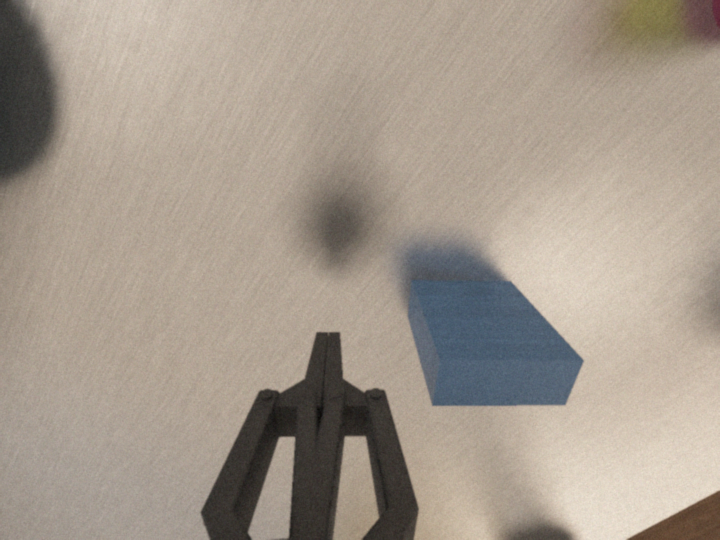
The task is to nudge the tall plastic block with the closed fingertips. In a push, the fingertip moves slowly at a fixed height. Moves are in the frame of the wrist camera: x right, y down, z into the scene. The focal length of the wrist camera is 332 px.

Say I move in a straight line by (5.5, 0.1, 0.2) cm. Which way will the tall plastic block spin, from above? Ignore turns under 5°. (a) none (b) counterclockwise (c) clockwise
a

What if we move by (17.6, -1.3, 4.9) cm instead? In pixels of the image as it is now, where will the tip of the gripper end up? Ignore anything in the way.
(609, 308)

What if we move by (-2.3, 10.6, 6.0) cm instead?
(303, 481)

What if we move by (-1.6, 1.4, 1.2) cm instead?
(300, 367)

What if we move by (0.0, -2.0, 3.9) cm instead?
(334, 299)
